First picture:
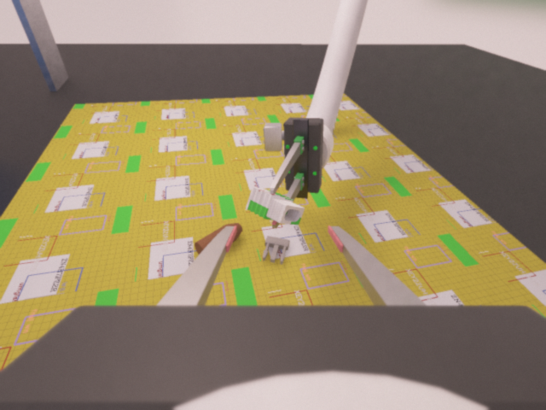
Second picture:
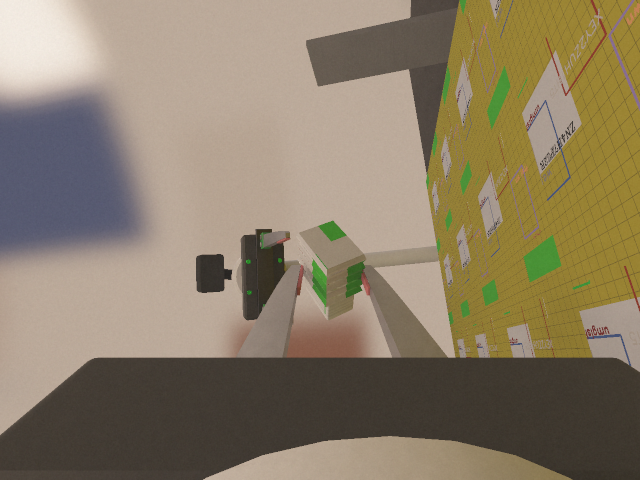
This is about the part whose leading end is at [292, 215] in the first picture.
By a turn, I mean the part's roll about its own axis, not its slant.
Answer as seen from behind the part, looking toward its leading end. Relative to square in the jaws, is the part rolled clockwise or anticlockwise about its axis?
Anticlockwise
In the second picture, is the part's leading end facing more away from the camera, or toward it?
Away
